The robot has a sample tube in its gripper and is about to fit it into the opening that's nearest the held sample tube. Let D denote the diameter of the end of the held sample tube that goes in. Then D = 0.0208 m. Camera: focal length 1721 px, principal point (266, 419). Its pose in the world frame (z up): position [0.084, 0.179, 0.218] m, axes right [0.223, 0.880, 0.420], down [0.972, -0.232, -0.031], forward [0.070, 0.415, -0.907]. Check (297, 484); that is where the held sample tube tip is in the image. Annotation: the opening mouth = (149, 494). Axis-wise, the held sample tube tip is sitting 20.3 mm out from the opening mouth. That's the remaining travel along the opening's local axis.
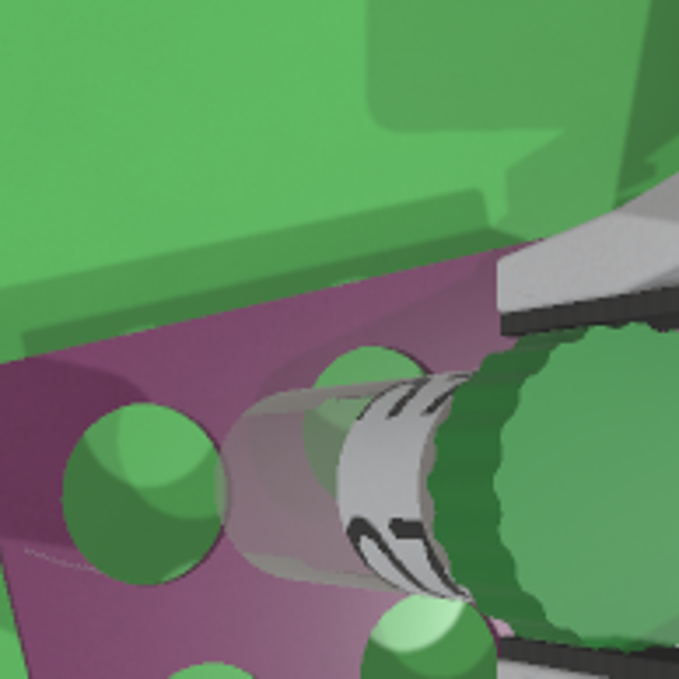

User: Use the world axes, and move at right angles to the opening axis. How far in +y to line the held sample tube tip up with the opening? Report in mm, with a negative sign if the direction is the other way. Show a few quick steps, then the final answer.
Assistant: Move down in the image ≈ 1.4 mm, along [0.97, -0.26, 0.00]
Move away from the camera ≈ -9.6 mm, along [0.26, 0.97, 0.00]
y: 1.4 × -0.26 + -9.6 × 0.97 = -9.7 mm
Answer: -9.7
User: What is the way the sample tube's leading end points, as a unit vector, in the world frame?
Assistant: [0.00, 0.00, -1.00]
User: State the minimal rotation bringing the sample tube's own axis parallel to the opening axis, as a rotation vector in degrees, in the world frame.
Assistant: [0, 0, 0]
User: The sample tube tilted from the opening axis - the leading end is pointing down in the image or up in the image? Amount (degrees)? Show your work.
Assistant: Leading end at (297, 484)
50 mm back along its center line: (558, 486)
If it were straight, that would be at (558, 486)
The difference has a component of 0.0 px down in the image
At about 11.96 px/mm, that's 0.0 / 11.96 = 0.0 mm
Its rear end leans asin(0.0 / 50) = 0° that way
Answer: 0°
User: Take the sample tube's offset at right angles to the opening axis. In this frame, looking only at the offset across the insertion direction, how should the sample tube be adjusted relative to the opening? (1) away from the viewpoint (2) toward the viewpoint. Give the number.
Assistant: 2
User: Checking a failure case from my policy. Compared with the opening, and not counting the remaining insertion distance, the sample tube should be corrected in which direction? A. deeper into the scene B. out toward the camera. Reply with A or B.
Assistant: B
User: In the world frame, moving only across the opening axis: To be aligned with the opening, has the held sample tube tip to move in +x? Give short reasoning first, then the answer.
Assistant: Move down in the image ≈ 1.4 mm, along [0.97, -0.26, 0.00]
Move away from the camera ≈ -9.6 mm, along [0.26, 0.97, 0.00]
x: 1.4 × 0.97 + -9.6 × 0.26 = -1.1 mm
Answer: no
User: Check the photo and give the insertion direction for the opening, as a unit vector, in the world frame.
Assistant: [0.00, 0.00, -1.00]
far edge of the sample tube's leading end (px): (372, 486)
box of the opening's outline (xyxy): [62, 403, 232, 585]
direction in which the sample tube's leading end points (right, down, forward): [-0.42, 0.03, 0.91]
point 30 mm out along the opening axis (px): (254, 496)
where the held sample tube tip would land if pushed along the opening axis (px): (224, 484)
